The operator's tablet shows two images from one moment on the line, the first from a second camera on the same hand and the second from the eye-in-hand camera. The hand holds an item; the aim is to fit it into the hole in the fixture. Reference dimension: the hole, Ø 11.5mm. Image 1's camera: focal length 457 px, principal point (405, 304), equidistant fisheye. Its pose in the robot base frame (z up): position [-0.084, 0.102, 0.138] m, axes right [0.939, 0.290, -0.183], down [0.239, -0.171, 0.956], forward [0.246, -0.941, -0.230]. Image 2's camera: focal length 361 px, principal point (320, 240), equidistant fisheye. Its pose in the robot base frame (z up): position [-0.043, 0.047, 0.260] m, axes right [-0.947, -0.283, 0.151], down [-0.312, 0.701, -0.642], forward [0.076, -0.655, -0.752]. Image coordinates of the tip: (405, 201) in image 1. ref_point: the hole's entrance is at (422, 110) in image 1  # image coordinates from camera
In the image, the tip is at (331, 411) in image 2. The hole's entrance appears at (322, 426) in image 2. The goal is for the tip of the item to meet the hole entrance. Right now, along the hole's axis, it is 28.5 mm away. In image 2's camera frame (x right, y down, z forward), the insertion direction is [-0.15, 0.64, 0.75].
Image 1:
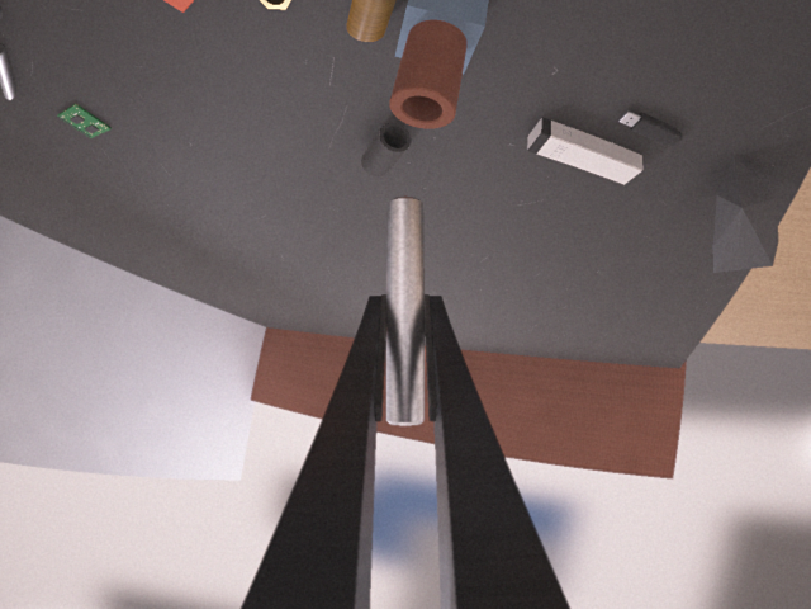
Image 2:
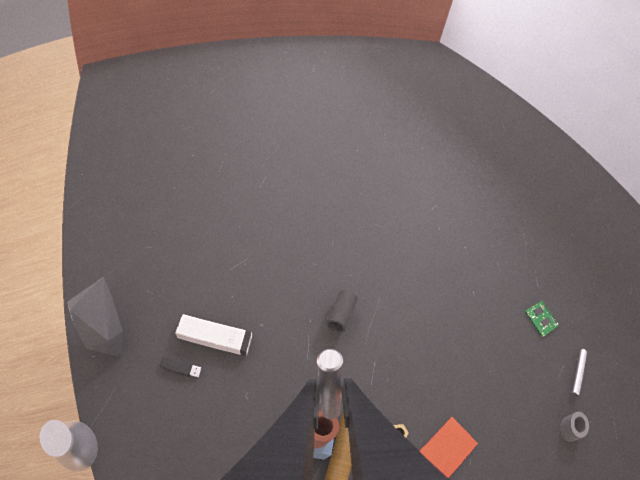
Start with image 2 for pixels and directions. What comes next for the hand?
Swing the item's back end 11° right and 6° down in the image, pivoting on its tip. Move the item 2.1 mm down in the image. Then slide it straight in.
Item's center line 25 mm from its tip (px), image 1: (405, 298)
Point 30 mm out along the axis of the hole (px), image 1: (402, 202)
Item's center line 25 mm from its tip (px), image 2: (330, 391)
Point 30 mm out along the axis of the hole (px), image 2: (332, 414)
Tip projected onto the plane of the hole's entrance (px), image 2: (321, 422)
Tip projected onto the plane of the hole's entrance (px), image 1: (423, 114)
